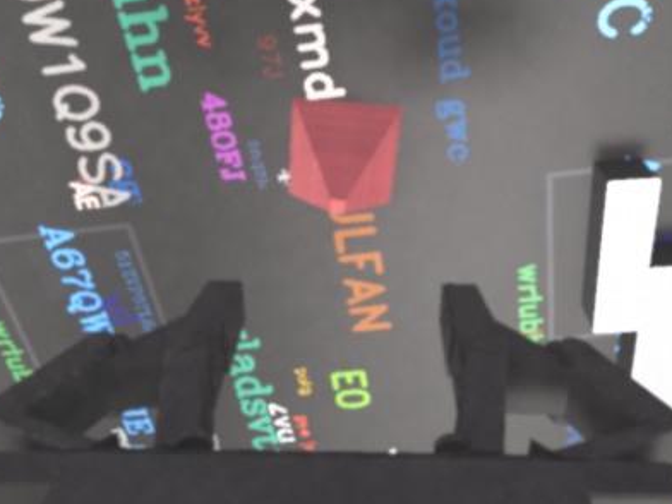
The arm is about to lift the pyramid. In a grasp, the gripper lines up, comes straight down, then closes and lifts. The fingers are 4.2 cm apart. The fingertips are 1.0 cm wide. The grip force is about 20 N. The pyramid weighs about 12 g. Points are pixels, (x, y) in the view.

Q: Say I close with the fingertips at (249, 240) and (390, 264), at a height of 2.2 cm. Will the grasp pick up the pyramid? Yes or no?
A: No
